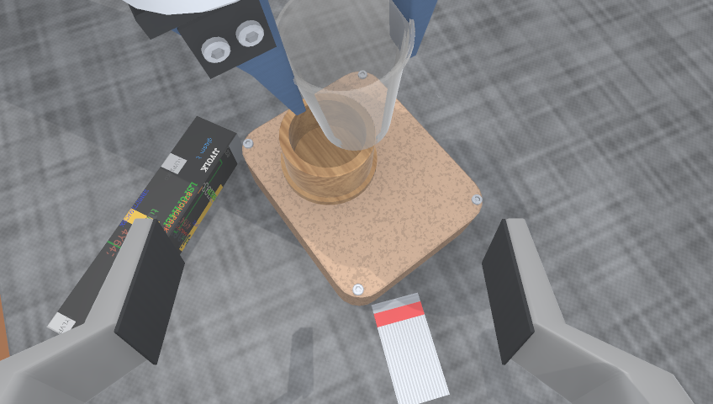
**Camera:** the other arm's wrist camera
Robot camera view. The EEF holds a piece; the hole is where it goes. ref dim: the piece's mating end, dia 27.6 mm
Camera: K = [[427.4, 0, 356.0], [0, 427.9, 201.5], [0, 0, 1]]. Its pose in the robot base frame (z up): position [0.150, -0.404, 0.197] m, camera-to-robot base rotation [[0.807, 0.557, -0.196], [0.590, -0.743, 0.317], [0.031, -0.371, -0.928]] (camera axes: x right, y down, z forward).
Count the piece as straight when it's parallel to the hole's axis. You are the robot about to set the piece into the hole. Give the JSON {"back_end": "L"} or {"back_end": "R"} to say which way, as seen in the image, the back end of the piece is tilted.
{"back_end": "L"}
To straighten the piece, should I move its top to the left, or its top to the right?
Top to the right
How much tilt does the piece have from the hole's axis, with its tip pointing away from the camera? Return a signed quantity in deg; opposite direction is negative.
3.3
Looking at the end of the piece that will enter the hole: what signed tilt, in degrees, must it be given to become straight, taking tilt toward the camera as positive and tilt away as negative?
3.3°
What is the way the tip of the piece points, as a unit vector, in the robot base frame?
[0.05, 0.11, -0.99]
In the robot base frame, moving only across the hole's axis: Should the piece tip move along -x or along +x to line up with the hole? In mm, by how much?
-x, 6.2 mm
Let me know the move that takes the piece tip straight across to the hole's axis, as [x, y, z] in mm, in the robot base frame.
[-6.2, -10.3, 0.0]
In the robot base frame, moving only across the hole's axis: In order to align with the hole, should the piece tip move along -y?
Yes
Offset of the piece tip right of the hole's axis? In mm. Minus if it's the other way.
11.2
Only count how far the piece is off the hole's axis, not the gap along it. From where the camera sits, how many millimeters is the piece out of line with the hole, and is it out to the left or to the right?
11.2 mm, to the right
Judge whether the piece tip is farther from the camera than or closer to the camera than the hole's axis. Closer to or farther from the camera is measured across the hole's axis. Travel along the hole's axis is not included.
Farther
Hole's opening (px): x=327, y=132
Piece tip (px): x=355, y=118
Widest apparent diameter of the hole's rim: 78 px
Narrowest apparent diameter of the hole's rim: 67 px
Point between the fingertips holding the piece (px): x=349, y=72
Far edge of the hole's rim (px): x=328, y=100
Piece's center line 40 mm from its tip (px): x=346, y=53
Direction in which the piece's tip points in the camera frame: [0.07, 0.31, 0.95]
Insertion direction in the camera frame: [-0.03, 0.37, 0.93]
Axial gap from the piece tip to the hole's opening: 3.2 mm
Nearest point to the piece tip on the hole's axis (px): x=327, y=128
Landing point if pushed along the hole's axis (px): x=355, y=123
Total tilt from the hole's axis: 6.8 deg
